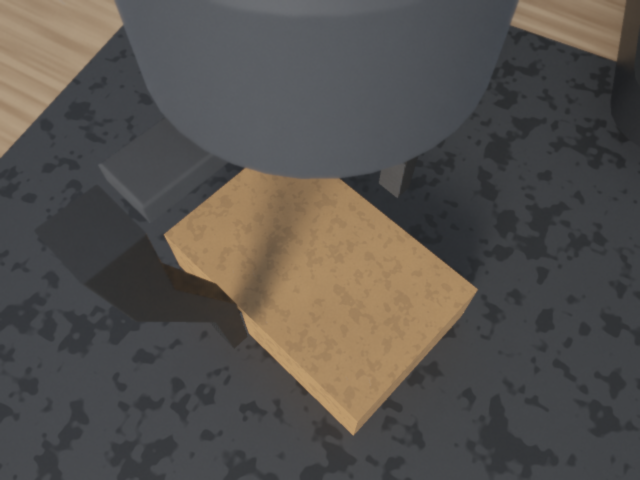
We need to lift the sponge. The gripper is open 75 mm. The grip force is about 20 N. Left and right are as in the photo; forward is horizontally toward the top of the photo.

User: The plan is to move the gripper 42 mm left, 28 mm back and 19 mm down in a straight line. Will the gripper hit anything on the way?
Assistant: Yes.
